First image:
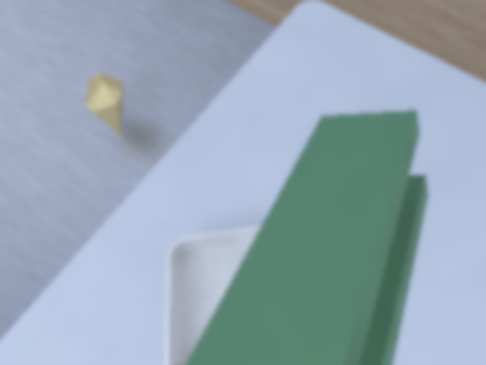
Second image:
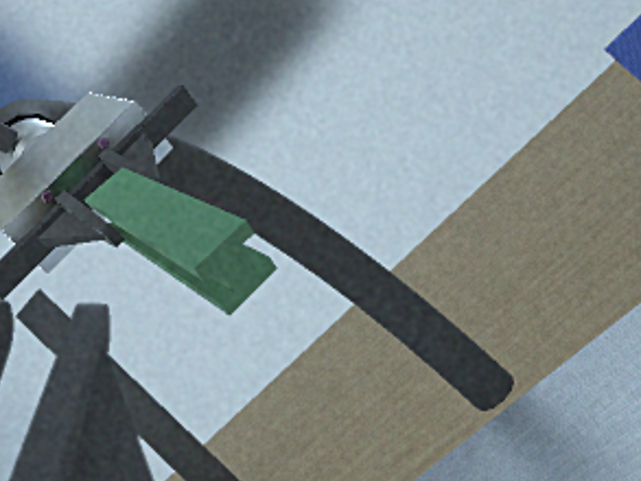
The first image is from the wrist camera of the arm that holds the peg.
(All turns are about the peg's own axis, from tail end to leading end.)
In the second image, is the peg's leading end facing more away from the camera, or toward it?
toward
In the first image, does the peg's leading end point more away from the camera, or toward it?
away
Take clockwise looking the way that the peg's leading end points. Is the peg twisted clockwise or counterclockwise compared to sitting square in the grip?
counterclockwise
